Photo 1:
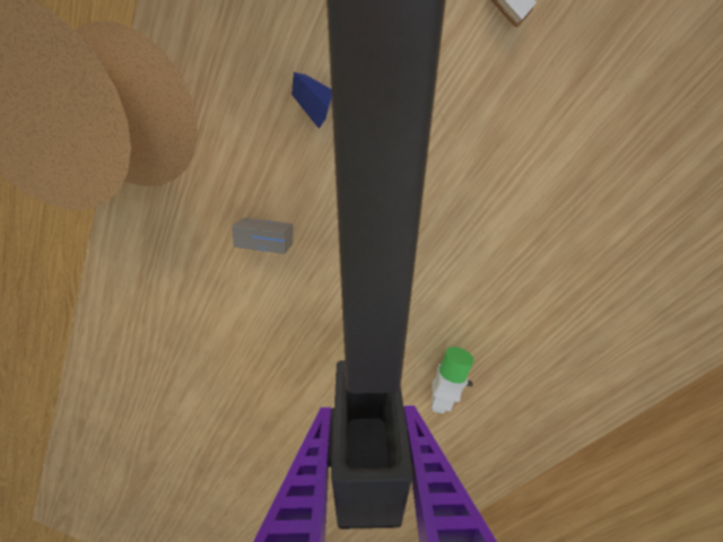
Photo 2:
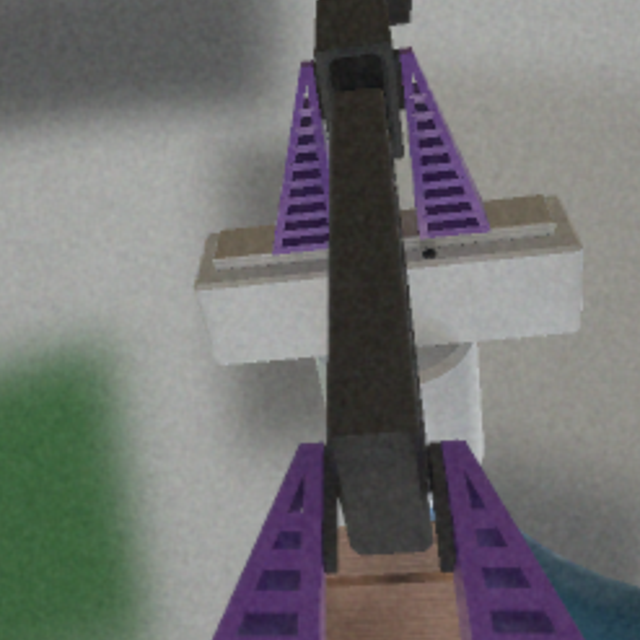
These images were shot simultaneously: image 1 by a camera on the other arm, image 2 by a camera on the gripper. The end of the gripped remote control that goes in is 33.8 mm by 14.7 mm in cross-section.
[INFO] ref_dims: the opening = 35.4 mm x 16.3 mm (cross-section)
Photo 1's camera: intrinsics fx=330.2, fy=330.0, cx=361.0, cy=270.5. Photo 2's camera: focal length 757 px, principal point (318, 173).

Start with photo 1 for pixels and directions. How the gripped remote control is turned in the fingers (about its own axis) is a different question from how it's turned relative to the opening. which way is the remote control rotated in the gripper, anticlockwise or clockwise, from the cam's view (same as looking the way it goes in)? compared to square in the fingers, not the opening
anticlockwise
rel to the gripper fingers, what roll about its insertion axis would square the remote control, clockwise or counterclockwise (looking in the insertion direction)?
clockwise
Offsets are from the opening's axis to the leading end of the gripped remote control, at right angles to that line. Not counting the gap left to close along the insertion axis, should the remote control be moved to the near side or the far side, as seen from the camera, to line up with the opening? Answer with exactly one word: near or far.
near
